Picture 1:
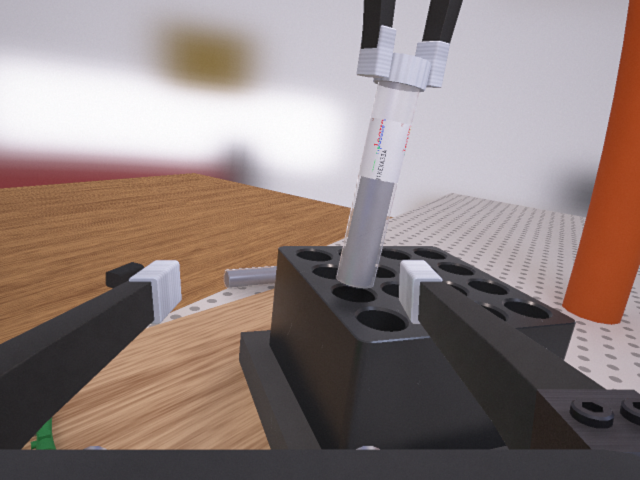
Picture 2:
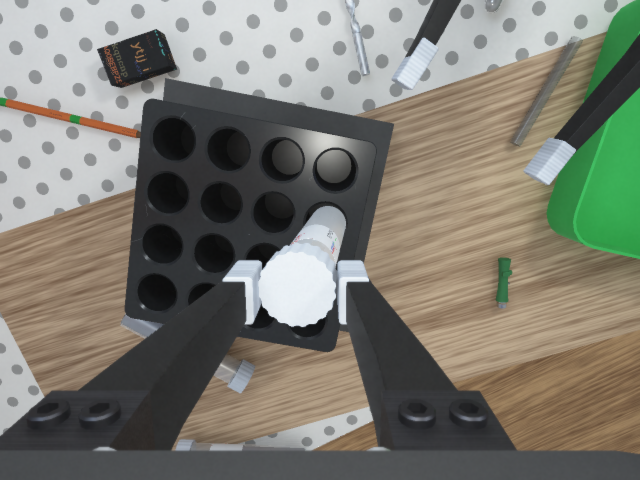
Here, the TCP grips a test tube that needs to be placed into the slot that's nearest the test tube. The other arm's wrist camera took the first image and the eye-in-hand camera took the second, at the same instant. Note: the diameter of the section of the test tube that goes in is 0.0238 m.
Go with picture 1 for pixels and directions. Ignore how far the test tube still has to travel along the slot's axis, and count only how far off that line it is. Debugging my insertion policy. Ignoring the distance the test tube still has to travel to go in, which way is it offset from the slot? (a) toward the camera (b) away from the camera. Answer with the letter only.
a
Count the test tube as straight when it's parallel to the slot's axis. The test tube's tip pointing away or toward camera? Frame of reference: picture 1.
toward
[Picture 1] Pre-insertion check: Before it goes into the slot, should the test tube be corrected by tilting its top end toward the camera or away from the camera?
Its top end should be tilted 3.5° toward the camera.
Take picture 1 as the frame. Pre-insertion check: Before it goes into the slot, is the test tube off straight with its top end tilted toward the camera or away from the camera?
Its top end is tilted 3.5° away from the camera.
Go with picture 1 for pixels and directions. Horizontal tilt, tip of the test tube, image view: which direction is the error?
Left
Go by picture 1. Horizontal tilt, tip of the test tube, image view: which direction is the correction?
Right
